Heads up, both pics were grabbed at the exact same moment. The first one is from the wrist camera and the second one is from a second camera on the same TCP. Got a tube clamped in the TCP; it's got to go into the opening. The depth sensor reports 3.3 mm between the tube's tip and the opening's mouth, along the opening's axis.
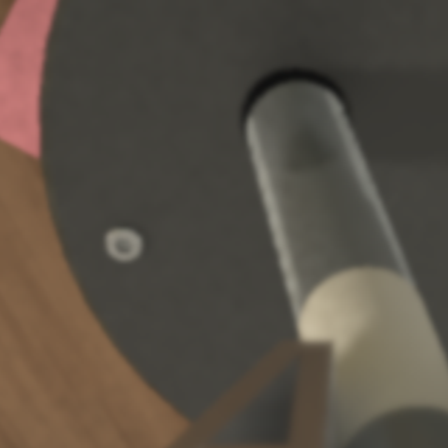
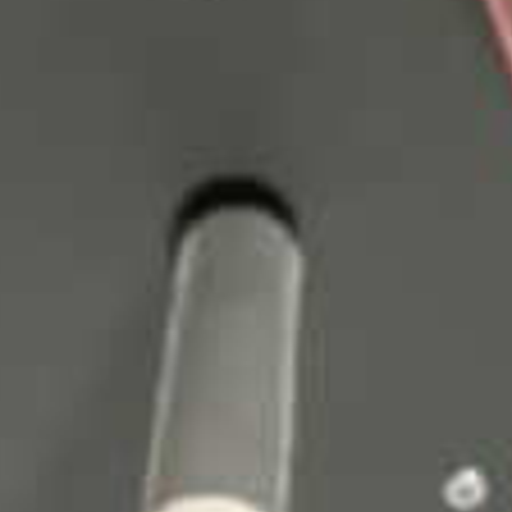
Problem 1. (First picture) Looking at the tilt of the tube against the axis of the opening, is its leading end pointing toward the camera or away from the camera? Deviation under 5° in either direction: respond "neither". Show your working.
If it were straight, the tube would be seen about 24° from end-on
It's seen about 24° from end-on
Its tail end leans 24 - 24 = 0°
Answer: neither

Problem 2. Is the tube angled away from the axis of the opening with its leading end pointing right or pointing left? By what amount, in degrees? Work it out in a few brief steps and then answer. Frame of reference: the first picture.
Leading end at (296, 127)
50 mm back along its center line: (378, 371)
If it were straight, that would be at (304, 378)
The difference has a component of 74.0 px right
At about 12.1 px/mm, that's 74.0 / 12.1 = 6.1 mm
Its tail end leans asin(6.1 / 50) = 7° that way, so its leading end points left
Answer: Left, 7°

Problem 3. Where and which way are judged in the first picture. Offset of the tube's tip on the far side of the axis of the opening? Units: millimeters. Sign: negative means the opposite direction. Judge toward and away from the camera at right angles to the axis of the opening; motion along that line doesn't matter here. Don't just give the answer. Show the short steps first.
The first picture: leading end at (296, 127), opening at (296, 121)
The second picture: leading end at (240, 260), opening at (233, 241)
Let g be the gap along the axis, d the offset away from the first picture's camera, and s the offset to the right in the first picture
s ≈ 0.0 mm
In the first picture it looks 0.7 mm out along the axis: 0.4 g + 0.92 d = 0.7
In the second picture it looks 1.6 mm out along the axis: 0.39 g - 0.46 d + 0.8 s = 1.6
Solving: g = 3.3 mm, d = -0.7 mm
Answer: -0.7
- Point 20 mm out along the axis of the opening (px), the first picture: (299, 202)
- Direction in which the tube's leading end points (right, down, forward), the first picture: [-0.21, -0.61, 0.76]
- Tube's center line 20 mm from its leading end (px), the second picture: (227, 385)
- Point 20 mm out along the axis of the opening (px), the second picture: (233, 339)
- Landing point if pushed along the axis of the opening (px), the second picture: (239, 245)
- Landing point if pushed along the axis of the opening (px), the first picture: (296, 115)

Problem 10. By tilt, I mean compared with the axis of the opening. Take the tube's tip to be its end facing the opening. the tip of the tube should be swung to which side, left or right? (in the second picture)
left

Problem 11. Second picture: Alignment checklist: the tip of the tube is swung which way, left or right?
right
